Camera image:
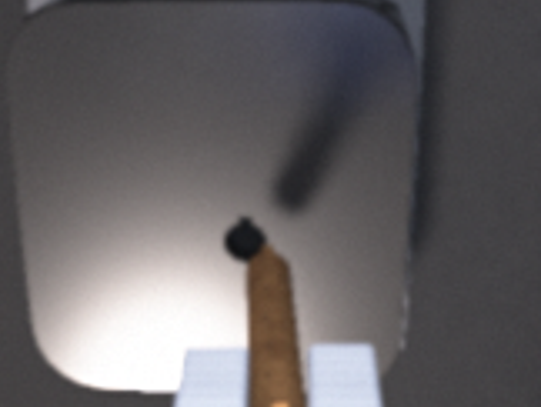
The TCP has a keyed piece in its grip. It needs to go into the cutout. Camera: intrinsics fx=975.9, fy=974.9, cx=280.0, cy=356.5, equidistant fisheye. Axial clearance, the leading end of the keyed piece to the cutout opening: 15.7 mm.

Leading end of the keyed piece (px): [268, 272]
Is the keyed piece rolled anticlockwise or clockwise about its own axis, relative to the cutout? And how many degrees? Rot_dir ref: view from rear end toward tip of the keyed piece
0.0°
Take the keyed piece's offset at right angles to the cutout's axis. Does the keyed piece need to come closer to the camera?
No.
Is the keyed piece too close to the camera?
Yes.
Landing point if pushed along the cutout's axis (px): [273, 242]
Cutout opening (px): [245, 242]
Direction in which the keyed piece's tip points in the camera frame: [-0.04, -0.50, 0.86]
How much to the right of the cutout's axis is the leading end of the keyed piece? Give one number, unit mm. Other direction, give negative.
6.1
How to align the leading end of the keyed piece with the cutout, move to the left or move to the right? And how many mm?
Left, 6.1 mm
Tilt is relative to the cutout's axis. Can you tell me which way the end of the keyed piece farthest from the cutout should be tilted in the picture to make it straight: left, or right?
Left
